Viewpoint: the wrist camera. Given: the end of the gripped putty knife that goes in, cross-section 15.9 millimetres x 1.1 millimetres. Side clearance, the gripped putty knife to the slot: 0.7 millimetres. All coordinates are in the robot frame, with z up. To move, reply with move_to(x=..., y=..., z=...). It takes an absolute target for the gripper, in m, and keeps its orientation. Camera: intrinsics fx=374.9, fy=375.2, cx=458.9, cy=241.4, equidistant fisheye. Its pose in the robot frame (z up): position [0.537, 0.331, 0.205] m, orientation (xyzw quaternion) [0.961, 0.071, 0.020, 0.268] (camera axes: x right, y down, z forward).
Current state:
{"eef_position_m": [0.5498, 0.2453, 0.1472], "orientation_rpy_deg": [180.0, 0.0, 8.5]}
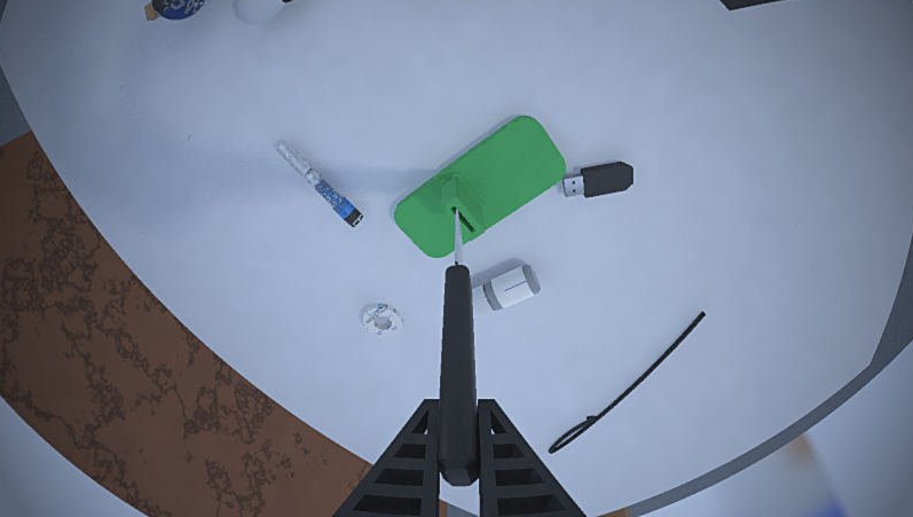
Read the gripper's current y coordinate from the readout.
0.2453 m
